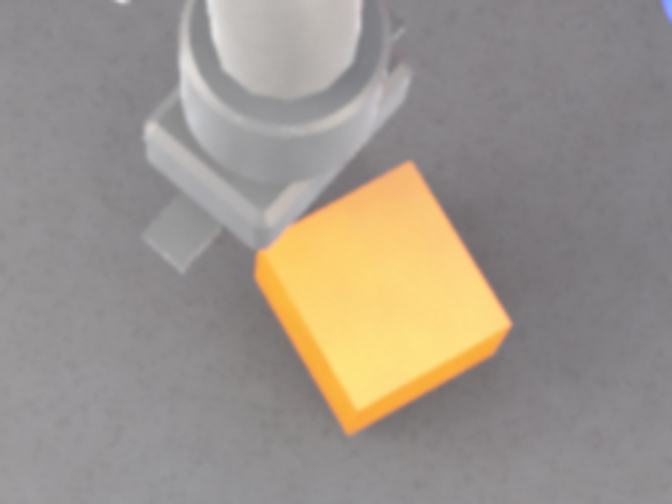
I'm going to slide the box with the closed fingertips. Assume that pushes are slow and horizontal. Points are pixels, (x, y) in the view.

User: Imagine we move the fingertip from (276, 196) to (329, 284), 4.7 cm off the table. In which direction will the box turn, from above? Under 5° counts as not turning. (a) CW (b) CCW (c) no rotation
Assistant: b
